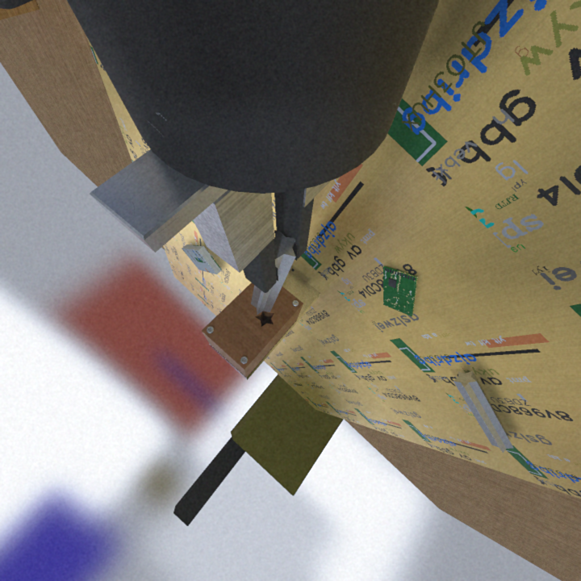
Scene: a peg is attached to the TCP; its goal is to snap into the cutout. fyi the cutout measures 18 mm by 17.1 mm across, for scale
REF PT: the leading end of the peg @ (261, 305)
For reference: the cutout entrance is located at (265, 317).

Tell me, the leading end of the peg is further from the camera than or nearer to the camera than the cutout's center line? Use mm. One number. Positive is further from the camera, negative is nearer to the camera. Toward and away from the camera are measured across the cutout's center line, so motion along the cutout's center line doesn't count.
+3.3
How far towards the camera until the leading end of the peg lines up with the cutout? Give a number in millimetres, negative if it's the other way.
+3.3
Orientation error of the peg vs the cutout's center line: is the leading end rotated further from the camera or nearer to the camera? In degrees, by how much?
Further, 4 degrees
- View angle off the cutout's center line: 19 degrees
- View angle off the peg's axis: 18 degrees
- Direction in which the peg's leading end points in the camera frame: [-0.19, 0.35, 0.92]
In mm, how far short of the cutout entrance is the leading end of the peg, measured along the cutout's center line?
Unclear at this size: about 2 to 28 mm. A closer look would help.
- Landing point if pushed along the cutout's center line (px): (261, 314)
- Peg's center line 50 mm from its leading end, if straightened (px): (262, 277)
